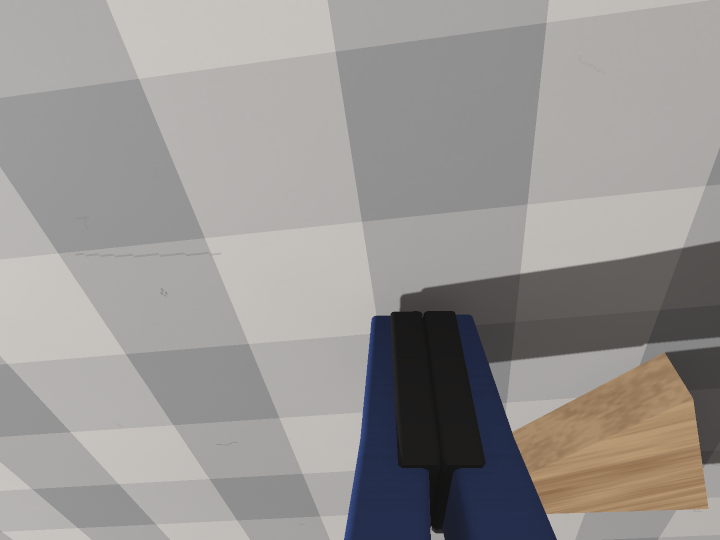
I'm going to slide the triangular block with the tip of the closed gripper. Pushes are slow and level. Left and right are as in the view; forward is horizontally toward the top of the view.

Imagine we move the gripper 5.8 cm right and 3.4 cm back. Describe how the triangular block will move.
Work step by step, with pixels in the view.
The push goes from (419, 351) to (635, 440).
In the view, it goes mostly right.
The center of mass is at (593, 459). Projected to the push's height, it's at (592, 455).
The push's line passes above the center of mass.
Pushing right, above the center of mass, turns it clockwise.
Answer: It slides, and turns clockwise by about 45° (seen from above).
